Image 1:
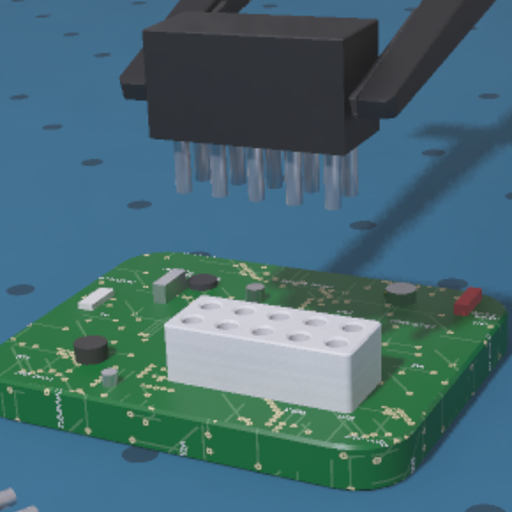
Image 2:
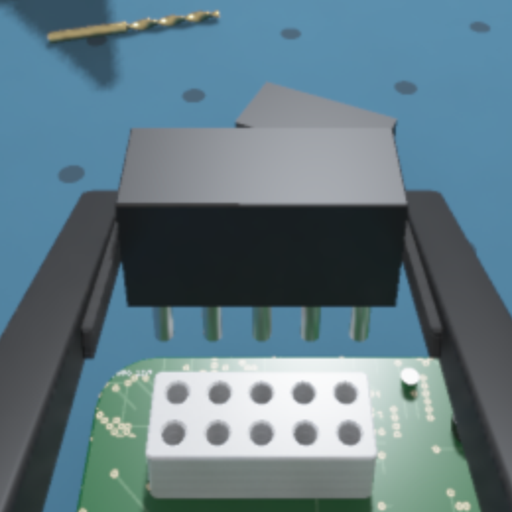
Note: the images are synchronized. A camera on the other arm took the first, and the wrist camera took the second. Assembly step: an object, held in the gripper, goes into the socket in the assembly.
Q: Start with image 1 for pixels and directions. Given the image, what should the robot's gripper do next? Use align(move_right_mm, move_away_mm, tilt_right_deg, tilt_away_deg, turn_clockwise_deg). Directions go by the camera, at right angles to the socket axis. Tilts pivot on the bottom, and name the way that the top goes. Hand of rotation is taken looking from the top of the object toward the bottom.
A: align(0.0, -0.1, 0, 0, 0)
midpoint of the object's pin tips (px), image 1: x=265, y=192
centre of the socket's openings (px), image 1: x=271, y=322
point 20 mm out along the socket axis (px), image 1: x=267, y=230
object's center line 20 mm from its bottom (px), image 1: x=261, y=93
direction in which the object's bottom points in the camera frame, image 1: [0.08, 0.92, 0.37]
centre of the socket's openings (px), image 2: x=261, y=412
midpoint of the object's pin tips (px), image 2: x=261, y=313
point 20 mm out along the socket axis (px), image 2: x=261, y=343
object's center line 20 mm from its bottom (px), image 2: x=261, y=228
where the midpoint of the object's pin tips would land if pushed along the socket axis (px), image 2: x=261, y=412
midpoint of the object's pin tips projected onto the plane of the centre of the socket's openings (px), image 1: x=271, y=322
